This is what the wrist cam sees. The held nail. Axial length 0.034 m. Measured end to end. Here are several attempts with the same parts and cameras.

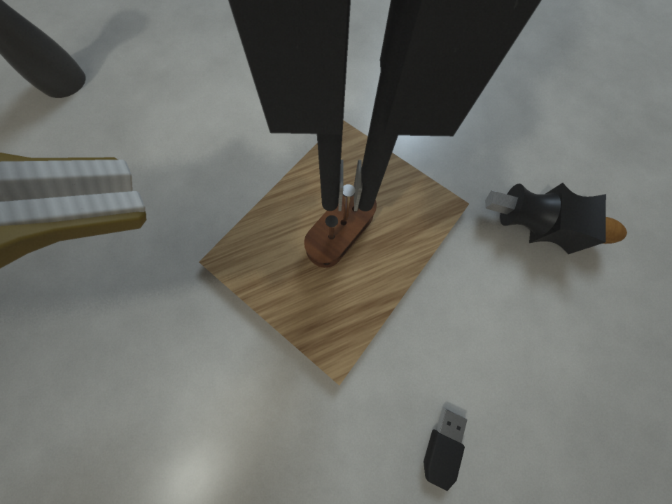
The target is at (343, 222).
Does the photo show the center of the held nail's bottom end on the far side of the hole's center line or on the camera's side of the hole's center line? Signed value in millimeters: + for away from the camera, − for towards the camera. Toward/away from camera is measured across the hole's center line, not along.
1

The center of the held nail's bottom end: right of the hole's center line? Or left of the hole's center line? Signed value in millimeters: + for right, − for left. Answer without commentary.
1
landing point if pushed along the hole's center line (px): (345, 221)

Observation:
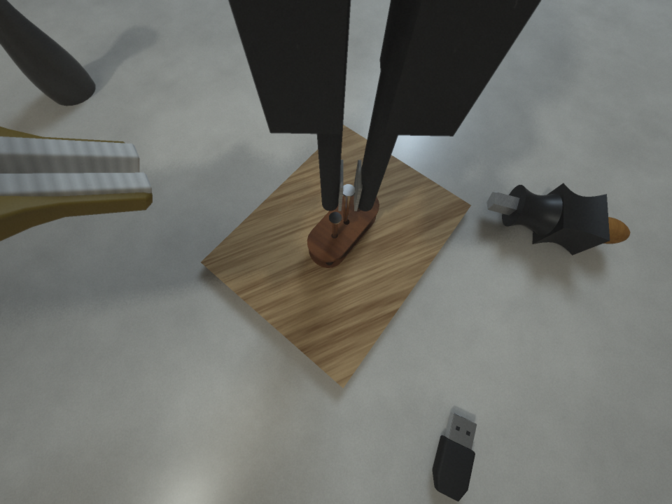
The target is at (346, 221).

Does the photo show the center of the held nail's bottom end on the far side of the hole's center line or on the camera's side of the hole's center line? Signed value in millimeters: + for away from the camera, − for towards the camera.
0

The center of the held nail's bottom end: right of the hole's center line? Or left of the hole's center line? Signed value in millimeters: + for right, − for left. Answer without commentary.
-1
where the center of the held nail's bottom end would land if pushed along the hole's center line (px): (344, 222)

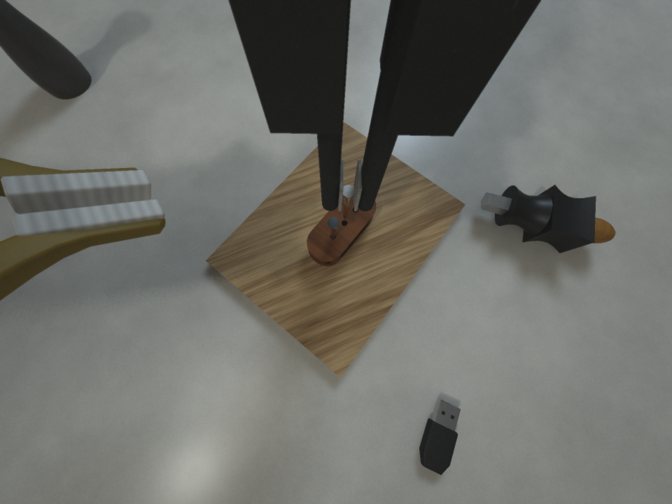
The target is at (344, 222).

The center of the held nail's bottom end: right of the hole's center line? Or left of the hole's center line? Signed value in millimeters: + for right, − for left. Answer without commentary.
0
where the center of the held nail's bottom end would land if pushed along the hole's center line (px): (344, 222)

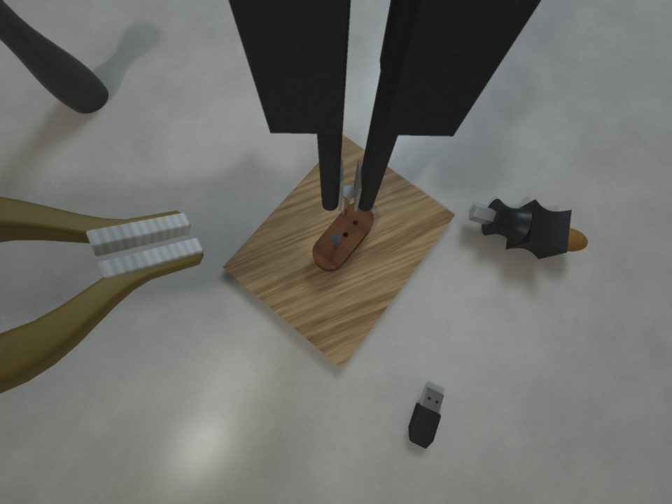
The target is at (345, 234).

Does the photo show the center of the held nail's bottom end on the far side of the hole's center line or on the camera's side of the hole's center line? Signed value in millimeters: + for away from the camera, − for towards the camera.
3

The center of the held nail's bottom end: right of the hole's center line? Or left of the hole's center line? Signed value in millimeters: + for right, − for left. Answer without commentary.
-2
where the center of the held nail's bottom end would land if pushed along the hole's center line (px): (342, 230)

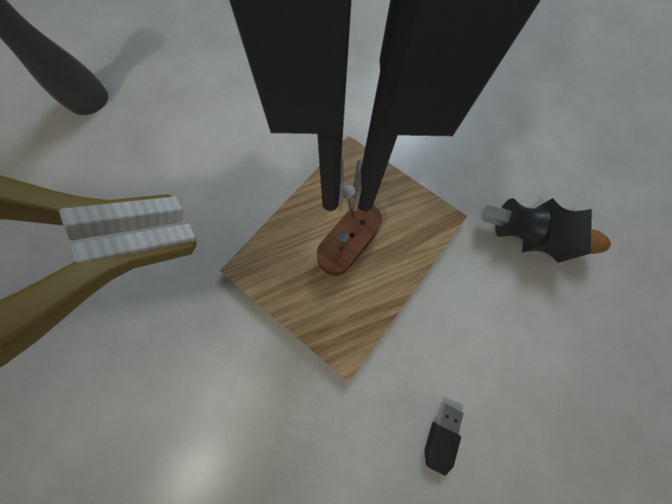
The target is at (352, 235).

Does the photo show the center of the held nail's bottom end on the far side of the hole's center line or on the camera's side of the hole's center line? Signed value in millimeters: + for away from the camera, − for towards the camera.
4

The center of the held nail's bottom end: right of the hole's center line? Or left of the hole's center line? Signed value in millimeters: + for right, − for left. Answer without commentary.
-2
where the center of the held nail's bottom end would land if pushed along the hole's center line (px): (351, 228)

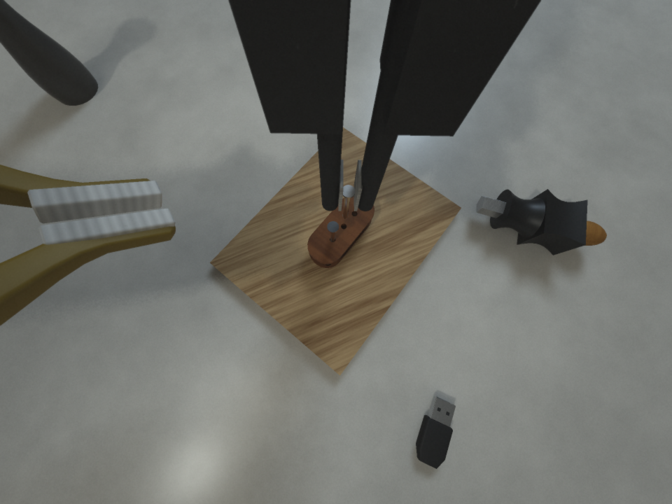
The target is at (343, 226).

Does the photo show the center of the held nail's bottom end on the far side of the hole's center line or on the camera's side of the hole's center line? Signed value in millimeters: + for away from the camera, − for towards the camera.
0

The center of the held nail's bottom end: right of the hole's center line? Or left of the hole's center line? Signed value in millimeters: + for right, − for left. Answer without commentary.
0
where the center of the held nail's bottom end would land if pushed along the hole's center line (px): (343, 226)

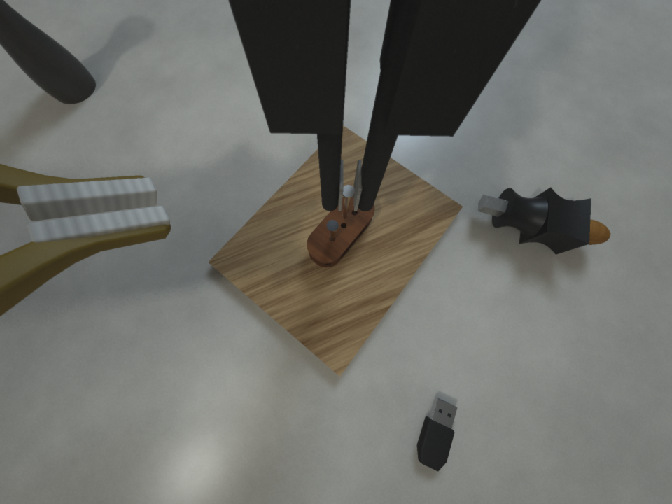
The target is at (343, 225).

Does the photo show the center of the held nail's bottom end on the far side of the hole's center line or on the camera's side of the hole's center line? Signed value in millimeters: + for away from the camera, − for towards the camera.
0

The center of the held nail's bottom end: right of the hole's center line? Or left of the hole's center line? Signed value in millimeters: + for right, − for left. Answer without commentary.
0
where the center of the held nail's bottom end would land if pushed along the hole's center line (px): (344, 225)

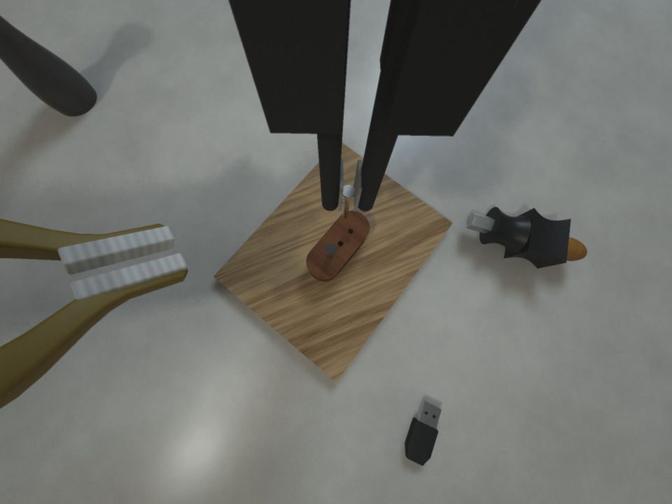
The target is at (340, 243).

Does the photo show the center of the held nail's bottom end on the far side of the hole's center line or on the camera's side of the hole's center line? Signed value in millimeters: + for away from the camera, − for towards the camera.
9
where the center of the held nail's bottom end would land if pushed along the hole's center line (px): (342, 230)
